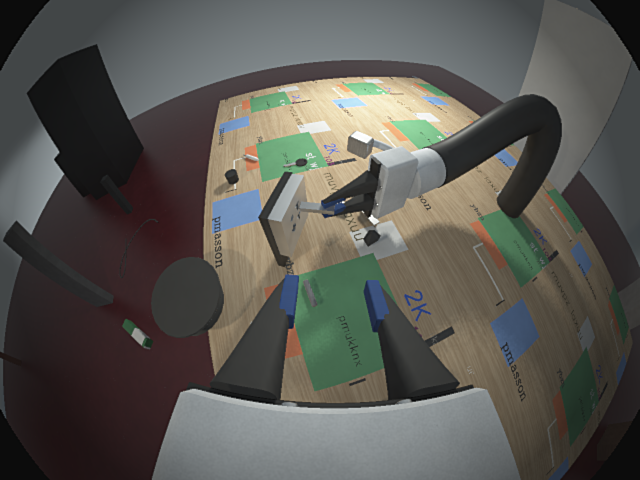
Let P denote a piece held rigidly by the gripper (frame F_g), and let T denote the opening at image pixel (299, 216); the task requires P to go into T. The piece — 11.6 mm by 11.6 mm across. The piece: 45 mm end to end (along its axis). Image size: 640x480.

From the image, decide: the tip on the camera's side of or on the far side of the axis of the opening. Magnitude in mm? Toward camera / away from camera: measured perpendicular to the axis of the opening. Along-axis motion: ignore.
Unclear from this view: probably between 17.0 mm to the camera's side and 2.0 mm to the far side. A closer look or another angle would help.
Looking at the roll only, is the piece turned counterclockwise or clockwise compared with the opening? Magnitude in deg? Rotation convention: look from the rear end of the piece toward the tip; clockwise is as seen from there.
Unclear from this view: somewhere between 19.0° clockwise and 34.0° counterclockwise. A closer look or another angle would help.
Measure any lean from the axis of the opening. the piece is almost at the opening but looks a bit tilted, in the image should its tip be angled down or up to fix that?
its tip should be angled up.
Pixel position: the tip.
(300, 207)
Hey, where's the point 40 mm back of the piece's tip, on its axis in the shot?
(330, 210)
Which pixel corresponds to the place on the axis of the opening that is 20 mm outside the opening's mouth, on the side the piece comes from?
(313, 219)
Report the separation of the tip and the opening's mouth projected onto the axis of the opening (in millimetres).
1.8 mm
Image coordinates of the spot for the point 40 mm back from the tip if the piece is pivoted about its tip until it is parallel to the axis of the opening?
(330, 213)
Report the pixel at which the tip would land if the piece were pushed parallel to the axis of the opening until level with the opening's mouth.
(299, 207)
